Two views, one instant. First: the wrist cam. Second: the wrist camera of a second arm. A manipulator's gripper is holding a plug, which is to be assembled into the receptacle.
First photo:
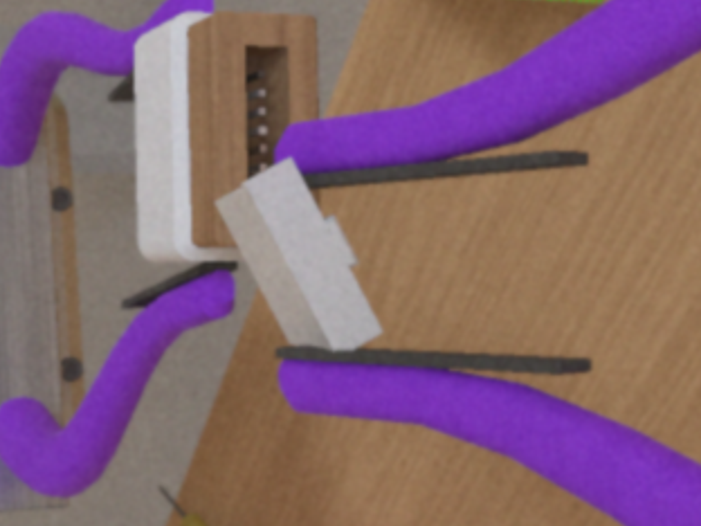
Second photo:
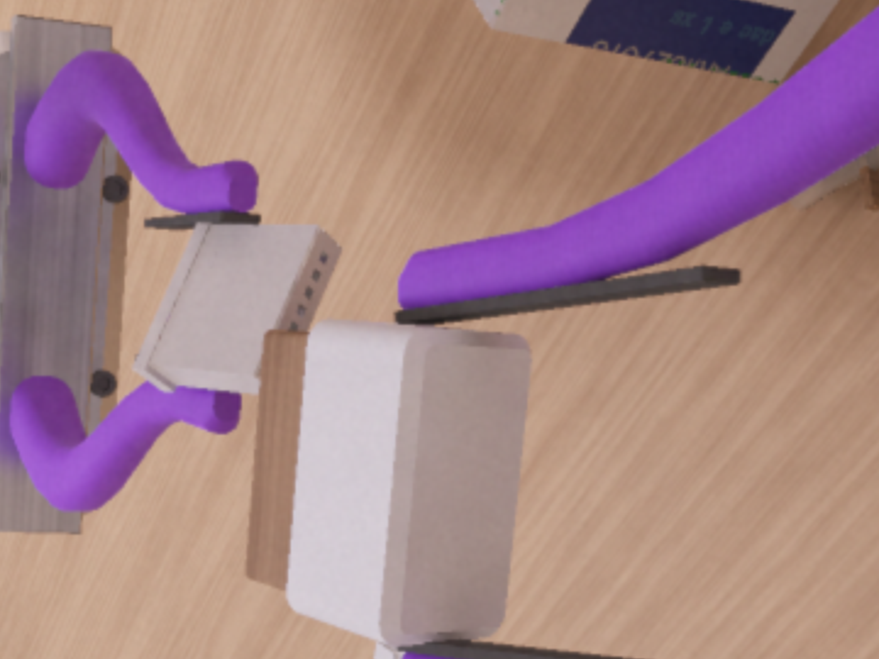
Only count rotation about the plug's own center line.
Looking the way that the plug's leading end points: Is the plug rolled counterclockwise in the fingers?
Yes
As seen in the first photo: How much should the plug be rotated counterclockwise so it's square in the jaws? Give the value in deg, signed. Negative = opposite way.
-27
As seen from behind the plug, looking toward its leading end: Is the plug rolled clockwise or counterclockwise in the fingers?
Counterclockwise
